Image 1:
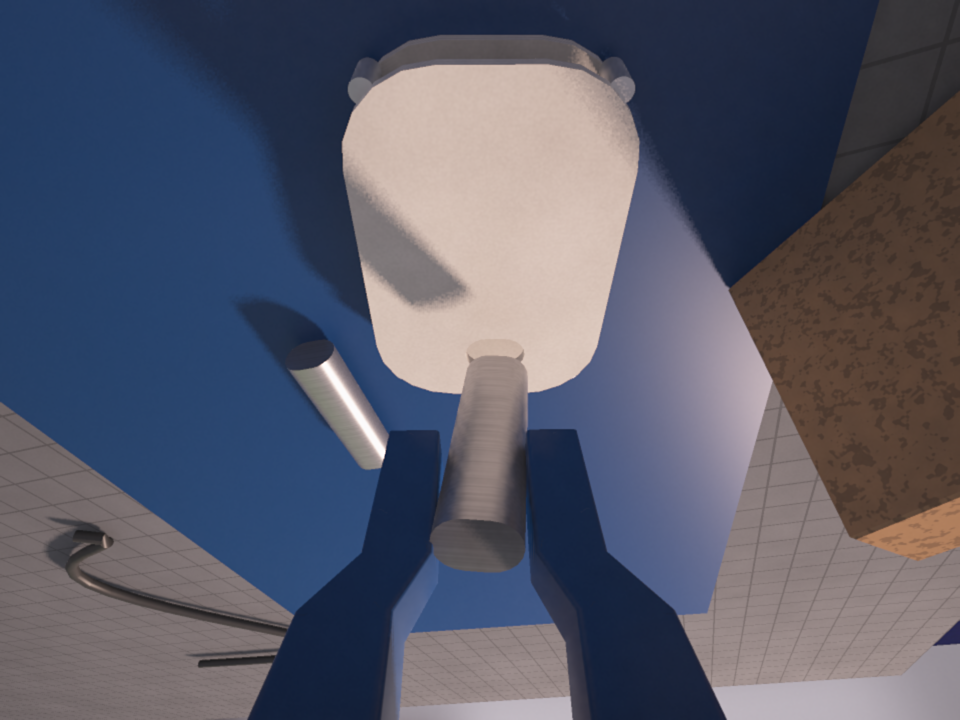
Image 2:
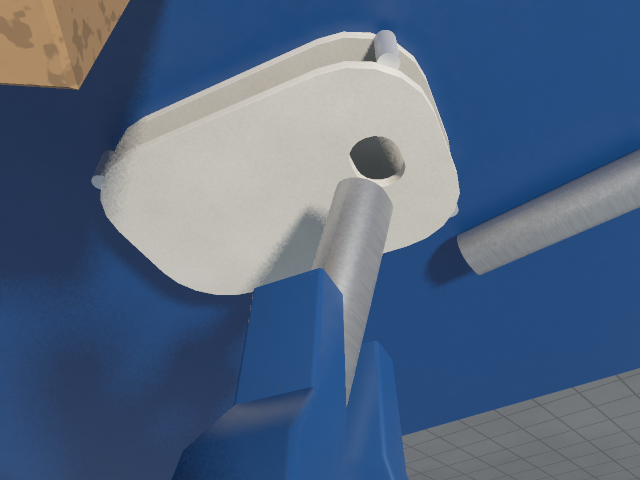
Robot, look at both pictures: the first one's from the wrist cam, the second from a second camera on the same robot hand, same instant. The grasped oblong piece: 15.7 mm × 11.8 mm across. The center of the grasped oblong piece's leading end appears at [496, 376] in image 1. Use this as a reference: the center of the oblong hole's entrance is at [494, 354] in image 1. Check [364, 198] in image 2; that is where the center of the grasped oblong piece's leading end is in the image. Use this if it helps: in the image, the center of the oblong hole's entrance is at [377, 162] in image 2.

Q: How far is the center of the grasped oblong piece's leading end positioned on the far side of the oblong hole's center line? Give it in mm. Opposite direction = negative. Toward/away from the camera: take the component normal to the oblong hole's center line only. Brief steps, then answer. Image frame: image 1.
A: Image 1: tip at [496, 376], oblong hole at [494, 354]
Image 2: tip at [364, 198], oblong hole at [377, 162]
Let g be the gap along the axis, d the offset away from image 1's camera, and s the offset to the right in image 1
s ≈ 0.3 mm
In image 1 it looks 5.5 mm out along the axis: 0.72 g + 0.69 d = 5.5
In image 2 it looks -3.7 mm across the axis (right is positive): 0.95 d - 0.32 s = -3.7
Solving: g = 11.3 mm, d = -3.8 mm
Answer: -3.8

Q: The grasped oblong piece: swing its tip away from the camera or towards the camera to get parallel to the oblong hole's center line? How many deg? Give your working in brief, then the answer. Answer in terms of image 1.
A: If it were straight, the grasped oblong piece would be seen about 49° from end-on
It's seen about 30° from end-on
Its rear end leans 49 - 30 = 19° towards the camera, so its tip points away from the camera
Answer: 19° towards

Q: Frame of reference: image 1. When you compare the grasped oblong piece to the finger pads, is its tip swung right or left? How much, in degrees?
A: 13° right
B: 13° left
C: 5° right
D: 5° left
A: C

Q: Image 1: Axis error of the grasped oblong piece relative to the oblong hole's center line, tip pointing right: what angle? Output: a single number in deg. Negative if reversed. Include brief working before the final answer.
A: Tip at [496, 376]
50 mm back along its center line: [480, 519]
If it were straight, that would be at [503, 573]
The difference has a component of 20.6 px left
At about 5.5 px/mm, that's 20.6 / 5.5 = 3.7 mm
Its rear end leans asin(3.7 / 50) = 4° that way, so its tip points right
Answer: 4
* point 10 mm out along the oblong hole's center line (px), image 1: [495, 382]
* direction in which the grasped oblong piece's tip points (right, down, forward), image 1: [0.09, -0.47, 0.88]
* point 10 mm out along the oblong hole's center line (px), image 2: [380, 190]
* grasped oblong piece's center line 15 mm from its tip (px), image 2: [349, 254]
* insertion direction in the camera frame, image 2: [0.00, -0.73, 0.68]
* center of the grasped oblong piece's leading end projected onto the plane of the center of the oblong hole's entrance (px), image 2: [362, 167]
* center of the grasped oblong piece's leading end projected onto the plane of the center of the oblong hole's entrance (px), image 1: [495, 344]

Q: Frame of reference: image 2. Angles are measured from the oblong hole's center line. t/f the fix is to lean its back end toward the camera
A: true

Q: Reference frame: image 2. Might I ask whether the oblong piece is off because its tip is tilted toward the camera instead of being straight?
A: Yes
